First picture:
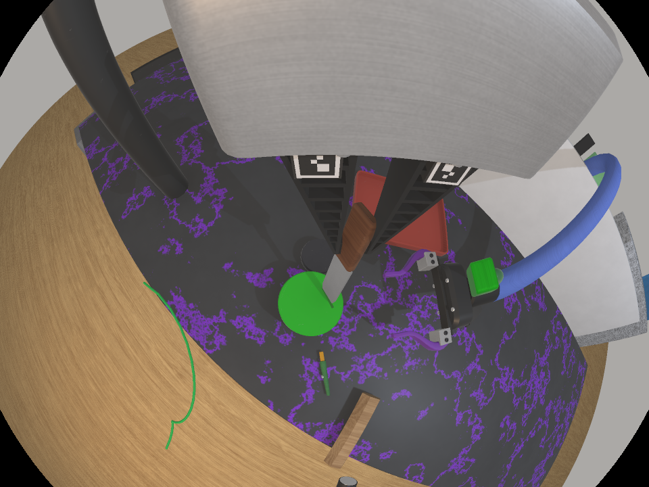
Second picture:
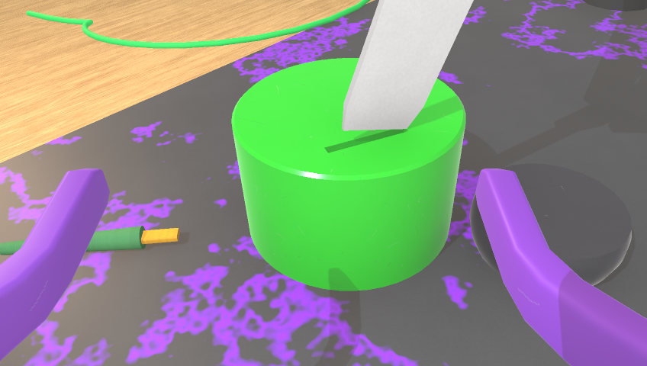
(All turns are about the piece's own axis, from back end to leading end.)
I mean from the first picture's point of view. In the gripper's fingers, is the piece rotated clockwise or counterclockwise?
Counterclockwise
